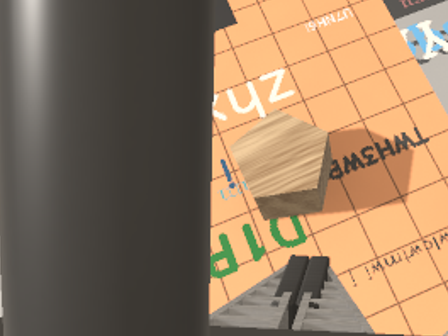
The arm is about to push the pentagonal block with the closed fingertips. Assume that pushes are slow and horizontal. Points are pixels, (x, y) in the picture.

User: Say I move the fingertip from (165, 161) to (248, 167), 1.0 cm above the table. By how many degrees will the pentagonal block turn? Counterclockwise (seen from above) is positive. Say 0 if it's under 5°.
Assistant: 0
